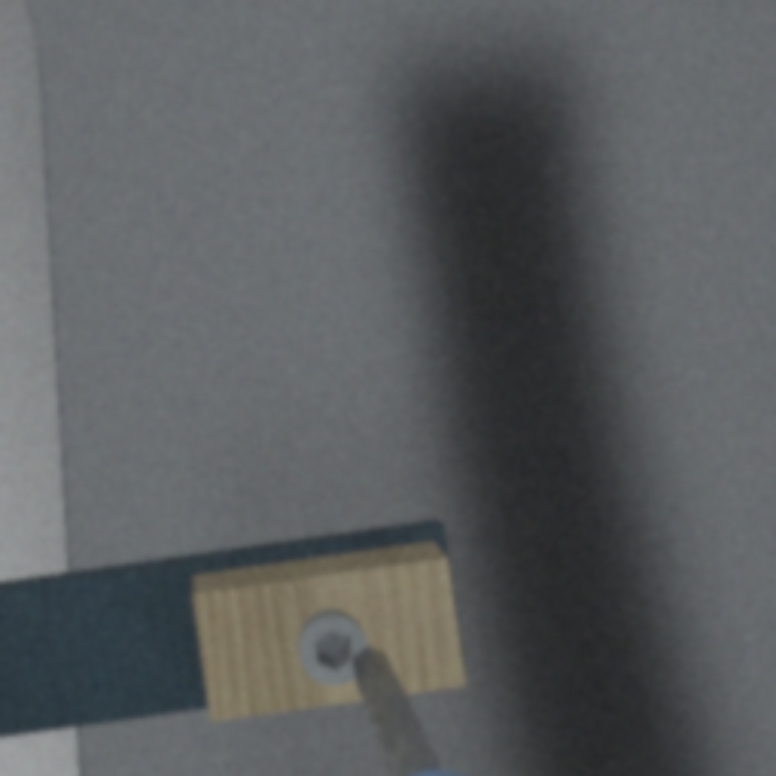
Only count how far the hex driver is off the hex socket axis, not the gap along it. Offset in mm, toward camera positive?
-4.9 mm
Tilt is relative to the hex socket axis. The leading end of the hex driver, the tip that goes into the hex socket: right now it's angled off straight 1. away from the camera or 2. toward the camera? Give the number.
1
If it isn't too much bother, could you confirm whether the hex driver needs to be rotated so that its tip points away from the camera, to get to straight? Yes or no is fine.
No
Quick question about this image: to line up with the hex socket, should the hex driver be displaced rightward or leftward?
It should be displaced leftward.
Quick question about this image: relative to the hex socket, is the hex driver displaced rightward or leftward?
It's displaced rightward.
